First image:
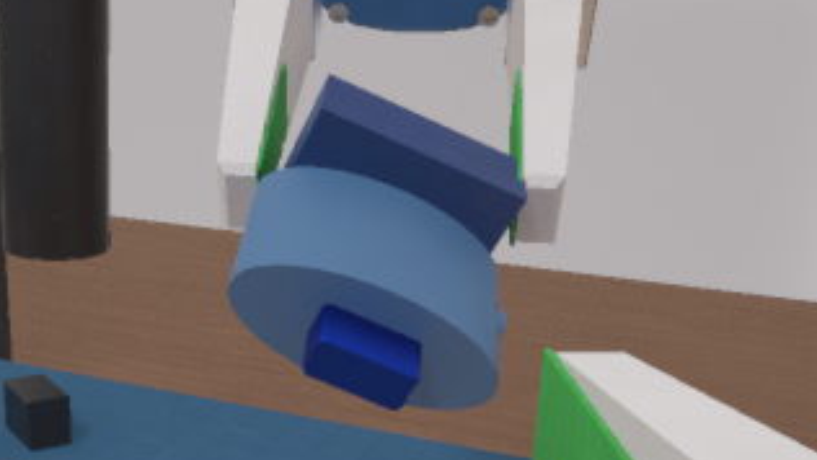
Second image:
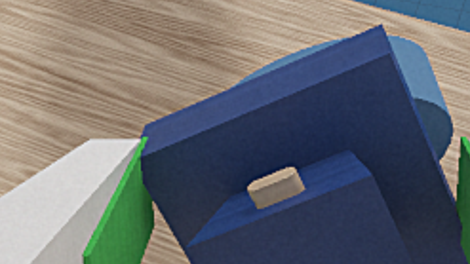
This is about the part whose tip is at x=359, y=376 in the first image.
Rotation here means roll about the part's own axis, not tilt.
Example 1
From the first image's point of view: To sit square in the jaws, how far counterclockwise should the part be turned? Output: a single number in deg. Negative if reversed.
+24
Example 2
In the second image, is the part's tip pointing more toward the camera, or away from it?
away
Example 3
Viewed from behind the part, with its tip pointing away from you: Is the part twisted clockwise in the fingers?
no
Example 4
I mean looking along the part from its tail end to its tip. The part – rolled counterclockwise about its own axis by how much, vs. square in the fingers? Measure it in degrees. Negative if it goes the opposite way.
+24
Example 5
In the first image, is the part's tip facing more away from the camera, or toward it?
toward
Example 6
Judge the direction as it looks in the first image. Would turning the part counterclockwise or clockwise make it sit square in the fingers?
counterclockwise
